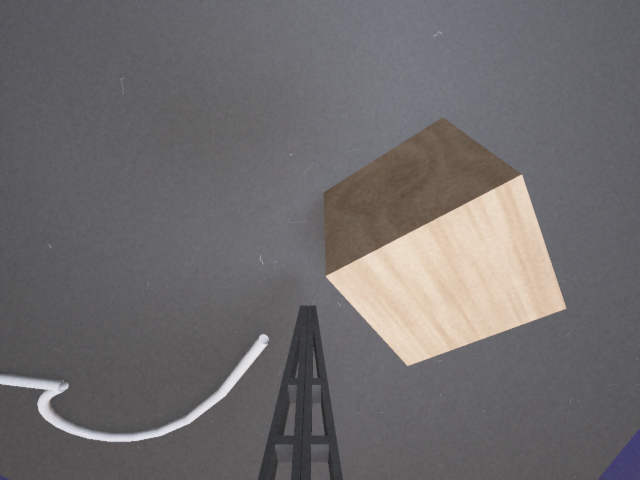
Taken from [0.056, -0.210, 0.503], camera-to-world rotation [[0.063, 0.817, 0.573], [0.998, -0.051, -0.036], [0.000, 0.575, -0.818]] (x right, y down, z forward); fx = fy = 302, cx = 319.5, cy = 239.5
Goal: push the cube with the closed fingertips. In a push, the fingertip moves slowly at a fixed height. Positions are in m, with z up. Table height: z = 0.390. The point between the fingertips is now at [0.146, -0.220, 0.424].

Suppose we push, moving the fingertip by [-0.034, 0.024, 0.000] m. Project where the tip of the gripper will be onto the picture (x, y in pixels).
[373, 238]

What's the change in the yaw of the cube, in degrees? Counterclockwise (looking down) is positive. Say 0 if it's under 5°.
-27

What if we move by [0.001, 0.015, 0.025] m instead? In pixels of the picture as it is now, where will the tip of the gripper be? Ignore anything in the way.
[351, 375]
